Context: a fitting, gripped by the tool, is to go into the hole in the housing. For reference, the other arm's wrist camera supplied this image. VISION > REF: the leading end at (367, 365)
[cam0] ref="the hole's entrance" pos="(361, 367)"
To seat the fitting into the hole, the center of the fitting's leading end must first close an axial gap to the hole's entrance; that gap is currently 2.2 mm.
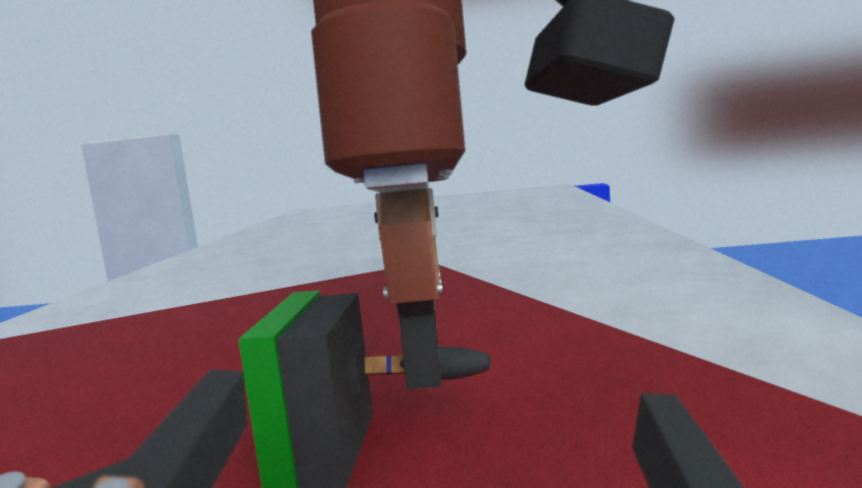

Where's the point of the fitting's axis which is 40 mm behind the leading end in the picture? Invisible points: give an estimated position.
(464, 362)
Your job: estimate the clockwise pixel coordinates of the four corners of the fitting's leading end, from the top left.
(364, 356), (370, 358), (370, 375), (364, 373)
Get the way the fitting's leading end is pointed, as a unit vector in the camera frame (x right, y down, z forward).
[-0.98, 0.08, 0.20]
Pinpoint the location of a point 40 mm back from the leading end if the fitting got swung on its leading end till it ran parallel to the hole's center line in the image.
(465, 358)
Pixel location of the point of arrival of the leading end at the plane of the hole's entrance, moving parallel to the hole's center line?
(362, 366)
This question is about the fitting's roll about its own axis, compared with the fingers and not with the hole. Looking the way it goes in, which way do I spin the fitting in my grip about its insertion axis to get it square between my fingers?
Counterclockwise
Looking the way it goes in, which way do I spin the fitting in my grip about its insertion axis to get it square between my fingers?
Counterclockwise
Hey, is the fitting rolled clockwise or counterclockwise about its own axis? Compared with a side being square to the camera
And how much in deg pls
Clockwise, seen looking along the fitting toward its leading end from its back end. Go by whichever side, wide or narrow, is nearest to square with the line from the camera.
Can't tell exactly from this view: somewhere between 29° clockwise and 1° clockwise. A closer look or another angle would help.
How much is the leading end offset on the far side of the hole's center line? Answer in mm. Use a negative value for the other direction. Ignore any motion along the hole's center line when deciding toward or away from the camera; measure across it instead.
+1
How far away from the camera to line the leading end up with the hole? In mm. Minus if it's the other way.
-1
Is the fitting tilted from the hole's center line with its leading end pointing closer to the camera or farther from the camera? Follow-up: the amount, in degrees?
Farther, 7°
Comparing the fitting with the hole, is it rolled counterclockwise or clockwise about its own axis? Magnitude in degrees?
Can't tell exactly from this view: somewhere between 50° clockwise and 22° clockwise. I'd look again from closer, or from another side.
